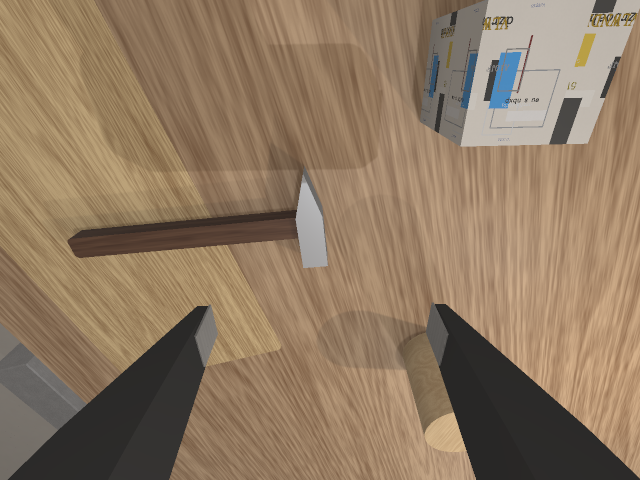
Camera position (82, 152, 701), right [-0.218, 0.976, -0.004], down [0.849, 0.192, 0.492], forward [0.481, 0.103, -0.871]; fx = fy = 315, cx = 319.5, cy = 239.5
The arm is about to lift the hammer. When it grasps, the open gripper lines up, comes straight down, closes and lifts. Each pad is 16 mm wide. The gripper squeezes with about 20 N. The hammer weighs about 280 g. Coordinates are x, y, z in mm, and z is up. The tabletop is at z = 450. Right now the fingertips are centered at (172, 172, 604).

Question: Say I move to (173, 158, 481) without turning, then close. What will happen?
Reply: The fingers miss it, and close on air.

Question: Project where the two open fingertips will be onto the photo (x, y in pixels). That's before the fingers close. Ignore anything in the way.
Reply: (244, 201) and (361, 199)

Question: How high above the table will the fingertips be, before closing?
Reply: 31 mm
